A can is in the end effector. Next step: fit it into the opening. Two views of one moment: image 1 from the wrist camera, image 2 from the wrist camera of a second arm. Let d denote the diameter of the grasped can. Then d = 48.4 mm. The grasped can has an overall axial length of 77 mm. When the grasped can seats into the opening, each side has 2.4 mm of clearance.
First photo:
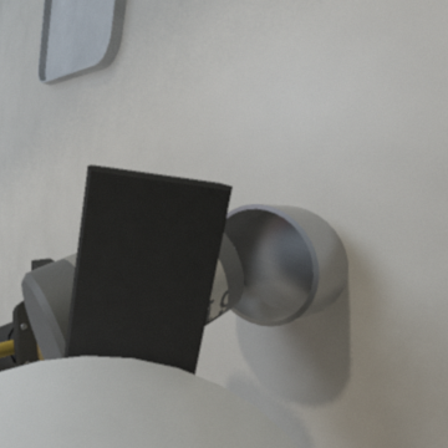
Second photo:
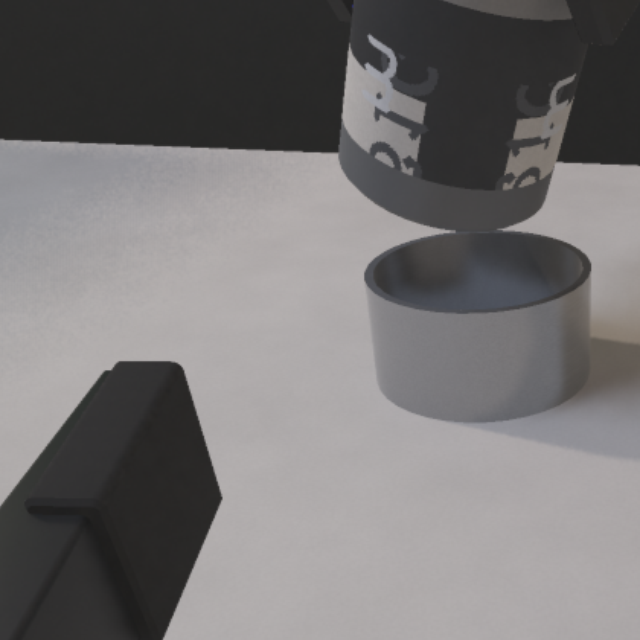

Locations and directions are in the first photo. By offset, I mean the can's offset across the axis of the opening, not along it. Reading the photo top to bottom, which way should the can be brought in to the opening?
Toward the bottom
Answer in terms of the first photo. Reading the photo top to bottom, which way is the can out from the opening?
Toward the top
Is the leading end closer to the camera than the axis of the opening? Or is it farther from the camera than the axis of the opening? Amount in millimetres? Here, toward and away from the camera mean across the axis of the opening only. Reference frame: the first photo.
9.3 mm farther
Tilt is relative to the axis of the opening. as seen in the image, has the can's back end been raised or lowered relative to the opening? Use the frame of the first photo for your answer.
it's been lowered.
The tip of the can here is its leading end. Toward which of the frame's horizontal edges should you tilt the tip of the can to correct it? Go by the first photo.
Toward the bottom edge
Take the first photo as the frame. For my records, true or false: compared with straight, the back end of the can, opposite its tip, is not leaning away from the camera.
False
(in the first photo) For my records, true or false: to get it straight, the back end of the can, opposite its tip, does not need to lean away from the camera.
True
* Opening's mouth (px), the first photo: [254, 263]
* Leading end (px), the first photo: [202, 259]
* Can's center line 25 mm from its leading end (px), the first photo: [160, 280]
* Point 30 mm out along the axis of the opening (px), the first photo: [213, 269]
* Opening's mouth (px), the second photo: [478, 267]
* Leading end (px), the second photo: [443, 178]
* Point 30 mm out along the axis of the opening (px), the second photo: [471, 147]
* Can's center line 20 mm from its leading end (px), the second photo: [458, 96]
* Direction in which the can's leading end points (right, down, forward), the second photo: [-0.23, 0.70, 0.67]
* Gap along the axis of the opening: 25.2 mm
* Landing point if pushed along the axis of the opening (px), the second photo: [450, 280]
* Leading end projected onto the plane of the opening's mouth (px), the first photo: [235, 255]
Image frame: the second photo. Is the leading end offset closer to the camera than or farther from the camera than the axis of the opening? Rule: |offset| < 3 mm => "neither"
Closer
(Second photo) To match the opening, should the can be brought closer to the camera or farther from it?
Farther
